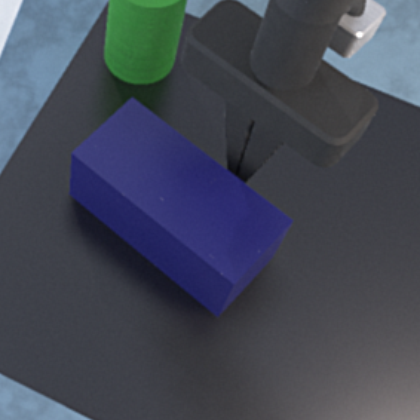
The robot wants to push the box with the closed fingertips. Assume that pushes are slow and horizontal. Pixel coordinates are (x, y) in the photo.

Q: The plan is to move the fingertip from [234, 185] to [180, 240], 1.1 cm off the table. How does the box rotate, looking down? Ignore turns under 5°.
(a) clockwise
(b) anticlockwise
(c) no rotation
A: a
